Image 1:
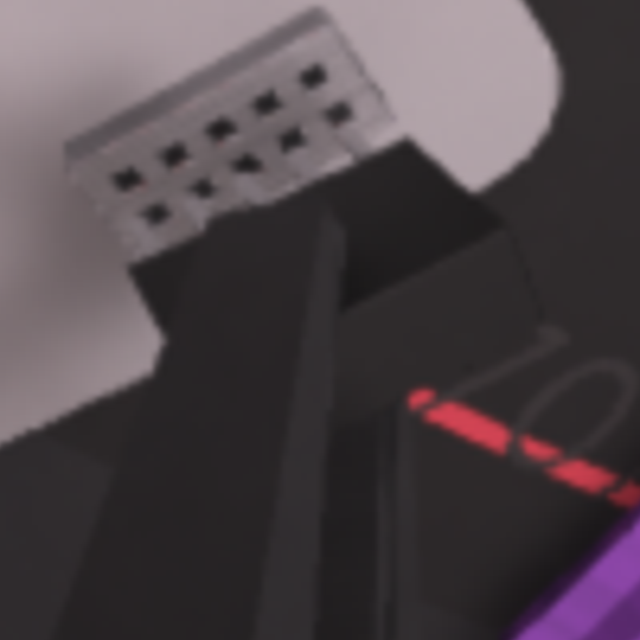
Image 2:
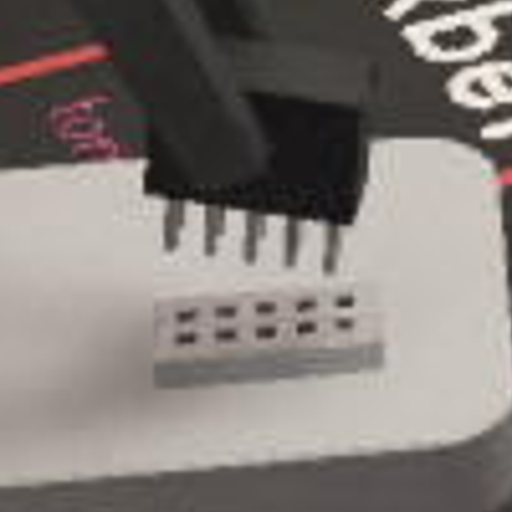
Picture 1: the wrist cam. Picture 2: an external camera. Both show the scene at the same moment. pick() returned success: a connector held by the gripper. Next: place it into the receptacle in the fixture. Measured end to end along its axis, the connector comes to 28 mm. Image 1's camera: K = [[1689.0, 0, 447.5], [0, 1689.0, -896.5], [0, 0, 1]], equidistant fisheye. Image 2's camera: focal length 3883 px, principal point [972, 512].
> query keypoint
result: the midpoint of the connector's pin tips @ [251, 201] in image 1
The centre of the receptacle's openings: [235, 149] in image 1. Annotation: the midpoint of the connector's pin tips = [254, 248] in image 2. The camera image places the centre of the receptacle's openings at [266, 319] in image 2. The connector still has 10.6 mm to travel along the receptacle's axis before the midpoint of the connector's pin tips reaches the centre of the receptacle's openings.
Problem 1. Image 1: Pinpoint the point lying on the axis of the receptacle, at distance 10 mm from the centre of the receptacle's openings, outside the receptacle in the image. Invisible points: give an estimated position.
[257, 203]
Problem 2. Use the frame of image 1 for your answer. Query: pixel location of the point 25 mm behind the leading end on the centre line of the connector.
[365, 338]
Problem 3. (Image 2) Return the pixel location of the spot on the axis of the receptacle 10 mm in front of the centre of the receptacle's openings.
[256, 256]
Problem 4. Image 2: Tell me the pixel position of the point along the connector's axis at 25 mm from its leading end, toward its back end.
[262, 84]
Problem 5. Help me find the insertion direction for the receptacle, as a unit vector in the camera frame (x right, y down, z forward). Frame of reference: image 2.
[0.00, 0.78, 0.63]
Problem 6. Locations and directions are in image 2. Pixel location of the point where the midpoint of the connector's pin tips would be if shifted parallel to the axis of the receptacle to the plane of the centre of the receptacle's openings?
[263, 315]
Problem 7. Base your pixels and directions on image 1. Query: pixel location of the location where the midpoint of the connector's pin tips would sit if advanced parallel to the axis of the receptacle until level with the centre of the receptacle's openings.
[227, 144]
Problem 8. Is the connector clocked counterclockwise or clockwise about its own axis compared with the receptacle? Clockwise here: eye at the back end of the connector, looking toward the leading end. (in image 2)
clockwise
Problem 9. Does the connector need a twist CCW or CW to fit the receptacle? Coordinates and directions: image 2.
It needs an 11.1° twist CCW.
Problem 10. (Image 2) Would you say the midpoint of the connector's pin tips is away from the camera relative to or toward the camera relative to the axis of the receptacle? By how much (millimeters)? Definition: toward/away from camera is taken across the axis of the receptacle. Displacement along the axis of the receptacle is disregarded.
away, 1 mm
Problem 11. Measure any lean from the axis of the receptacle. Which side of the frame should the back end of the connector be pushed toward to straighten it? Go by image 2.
Left
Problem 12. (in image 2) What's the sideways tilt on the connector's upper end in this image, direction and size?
Right, 8.8°
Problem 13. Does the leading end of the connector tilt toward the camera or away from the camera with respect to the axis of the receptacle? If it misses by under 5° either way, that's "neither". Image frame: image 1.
neither
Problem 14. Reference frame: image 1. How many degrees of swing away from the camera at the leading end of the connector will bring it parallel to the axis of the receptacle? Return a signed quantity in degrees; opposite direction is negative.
-1.1
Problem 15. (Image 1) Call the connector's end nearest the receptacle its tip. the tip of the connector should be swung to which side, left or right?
right
